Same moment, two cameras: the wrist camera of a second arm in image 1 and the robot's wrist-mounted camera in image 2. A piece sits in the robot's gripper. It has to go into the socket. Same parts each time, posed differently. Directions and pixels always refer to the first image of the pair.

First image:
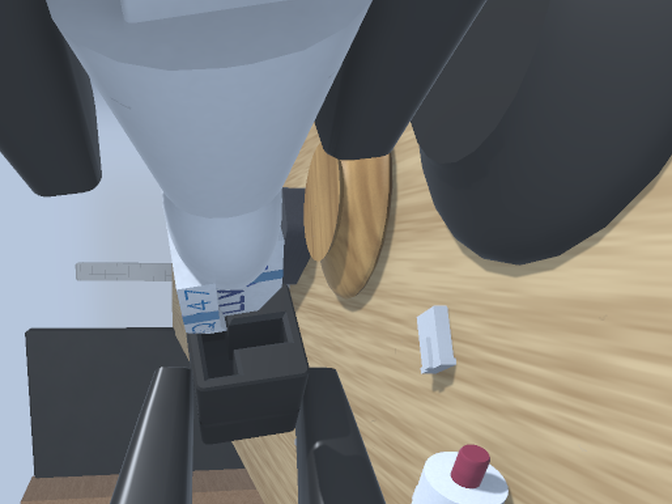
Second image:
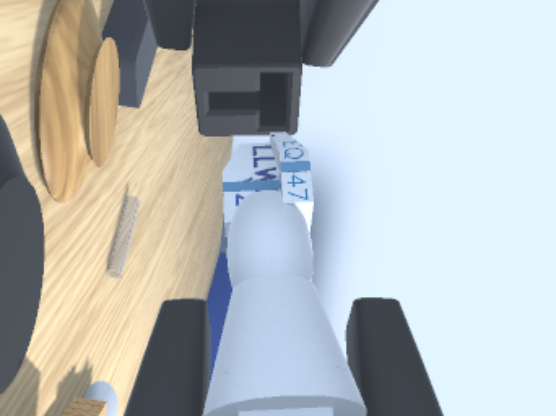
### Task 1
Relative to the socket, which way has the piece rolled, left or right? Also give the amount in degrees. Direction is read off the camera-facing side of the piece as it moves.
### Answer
0°
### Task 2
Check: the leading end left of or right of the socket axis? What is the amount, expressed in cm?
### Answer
left, 0.20 cm
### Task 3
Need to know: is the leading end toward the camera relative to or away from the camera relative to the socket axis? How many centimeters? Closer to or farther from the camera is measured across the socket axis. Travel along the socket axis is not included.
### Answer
toward, 0.25 cm
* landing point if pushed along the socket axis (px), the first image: (231, 346)
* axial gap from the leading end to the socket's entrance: 1.07 cm

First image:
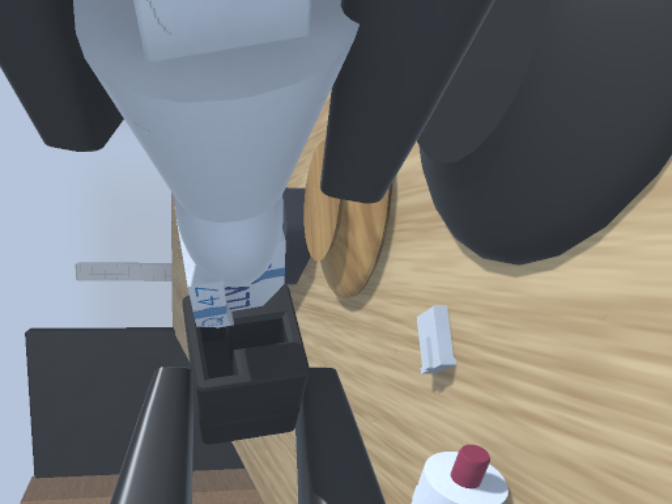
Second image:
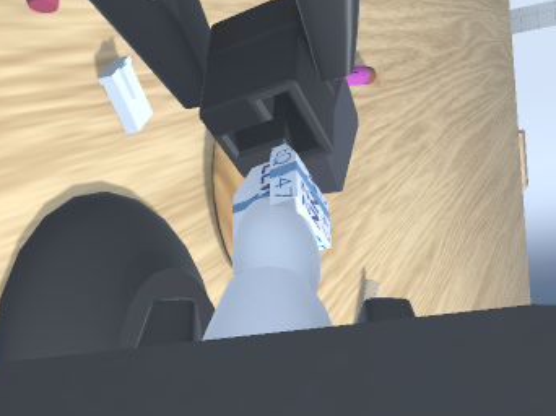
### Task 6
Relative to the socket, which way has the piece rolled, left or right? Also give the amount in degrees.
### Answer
0°
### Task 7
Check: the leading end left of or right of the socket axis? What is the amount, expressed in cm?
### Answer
left, 0.11 cm
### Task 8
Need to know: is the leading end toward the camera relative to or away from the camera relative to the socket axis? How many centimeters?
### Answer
away, 0.18 cm
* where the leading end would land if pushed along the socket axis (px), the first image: (237, 323)
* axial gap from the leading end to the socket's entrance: 0.55 cm

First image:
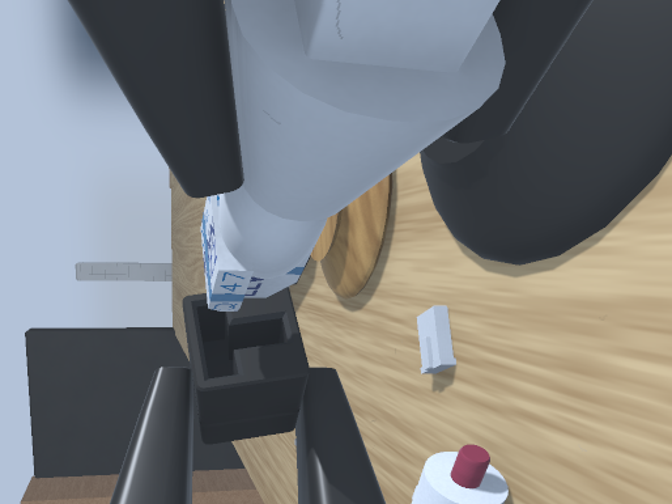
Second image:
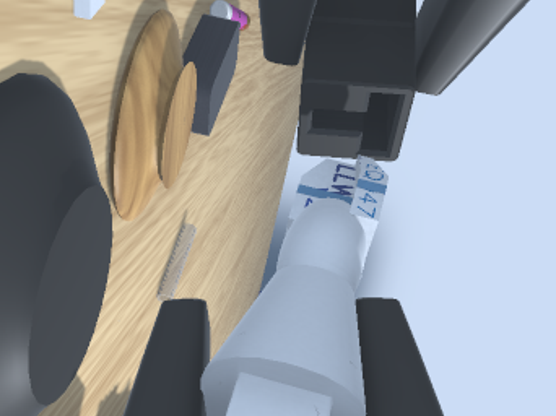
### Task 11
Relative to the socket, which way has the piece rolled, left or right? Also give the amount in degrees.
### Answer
left, 4°
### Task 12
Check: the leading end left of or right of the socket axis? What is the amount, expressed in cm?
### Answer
left, 0.05 cm
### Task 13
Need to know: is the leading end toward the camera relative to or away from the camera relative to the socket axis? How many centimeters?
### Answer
away, 0.36 cm
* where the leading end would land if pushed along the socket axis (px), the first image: (241, 314)
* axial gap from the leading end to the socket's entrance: 0.63 cm

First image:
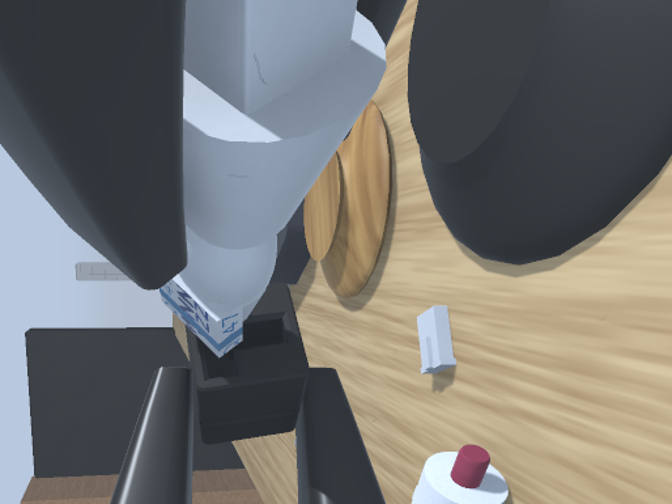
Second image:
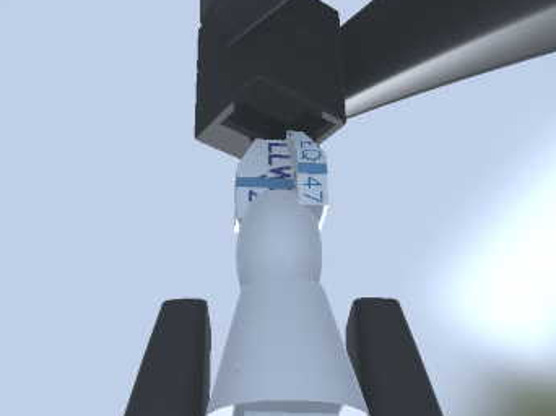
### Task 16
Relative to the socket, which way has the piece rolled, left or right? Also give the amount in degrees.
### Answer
right, 32°
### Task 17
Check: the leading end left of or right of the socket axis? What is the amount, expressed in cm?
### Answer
left, 0.31 cm
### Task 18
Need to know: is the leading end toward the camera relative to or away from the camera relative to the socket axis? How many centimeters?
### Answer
away, 0.11 cm
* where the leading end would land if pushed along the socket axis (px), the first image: (224, 327)
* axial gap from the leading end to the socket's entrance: 0.02 cm
